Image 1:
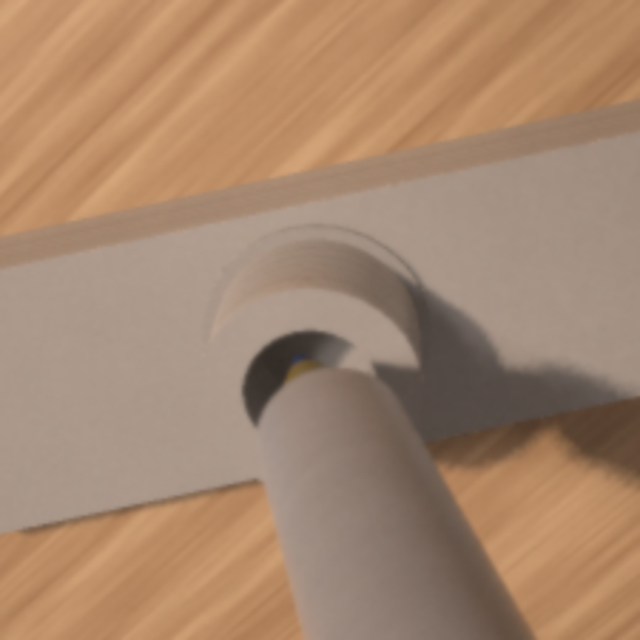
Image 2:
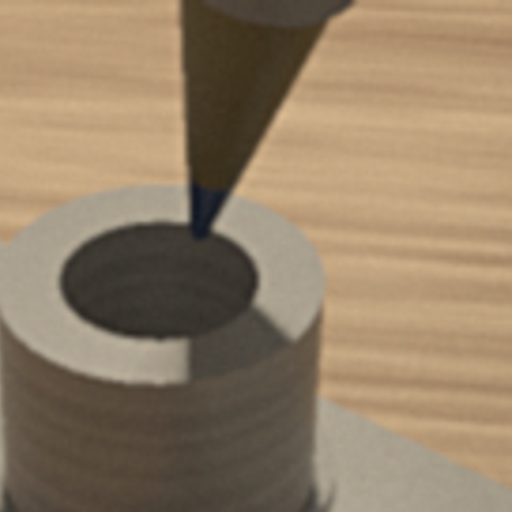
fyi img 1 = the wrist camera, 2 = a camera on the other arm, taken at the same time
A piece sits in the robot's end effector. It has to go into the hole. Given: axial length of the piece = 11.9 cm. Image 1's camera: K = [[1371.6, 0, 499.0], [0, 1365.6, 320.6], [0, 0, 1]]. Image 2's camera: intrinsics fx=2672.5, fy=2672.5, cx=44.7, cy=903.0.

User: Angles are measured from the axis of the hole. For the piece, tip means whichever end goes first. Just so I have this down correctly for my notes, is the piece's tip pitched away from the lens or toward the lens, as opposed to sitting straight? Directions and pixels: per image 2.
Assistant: Away
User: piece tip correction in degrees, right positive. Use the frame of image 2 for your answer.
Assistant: 10
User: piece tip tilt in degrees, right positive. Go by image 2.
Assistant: -10
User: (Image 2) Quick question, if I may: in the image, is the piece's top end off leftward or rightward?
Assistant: It is off 10° rightward.
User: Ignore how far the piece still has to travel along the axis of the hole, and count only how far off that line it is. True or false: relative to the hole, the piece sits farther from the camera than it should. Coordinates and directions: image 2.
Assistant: True
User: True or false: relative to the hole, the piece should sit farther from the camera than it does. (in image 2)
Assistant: False
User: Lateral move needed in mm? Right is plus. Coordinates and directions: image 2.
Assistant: -3.8 mm
